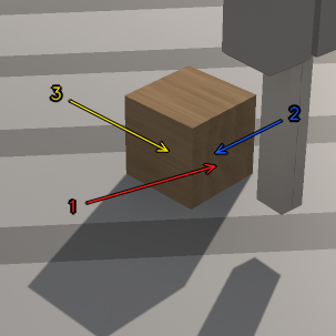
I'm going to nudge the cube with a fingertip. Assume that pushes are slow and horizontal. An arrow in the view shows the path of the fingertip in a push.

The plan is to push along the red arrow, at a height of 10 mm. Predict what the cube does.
It slides, and turns counterclockwise by about 35° (seen from above).
